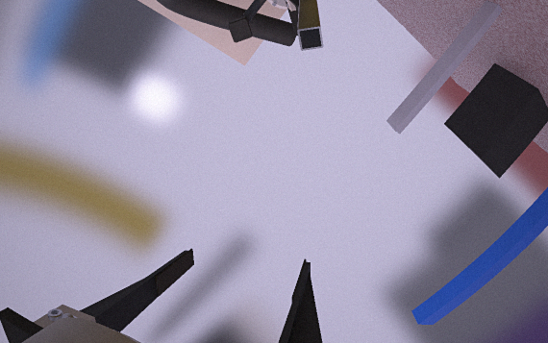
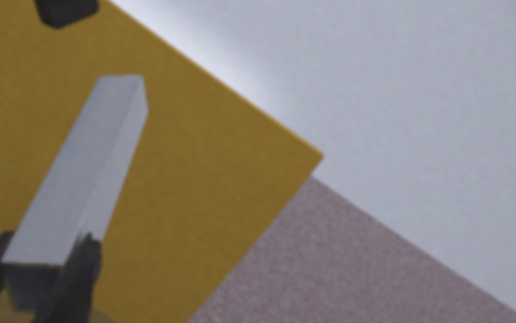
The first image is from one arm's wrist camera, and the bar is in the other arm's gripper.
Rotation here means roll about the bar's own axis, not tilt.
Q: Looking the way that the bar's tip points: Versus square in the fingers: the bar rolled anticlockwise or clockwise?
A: Anticlockwise
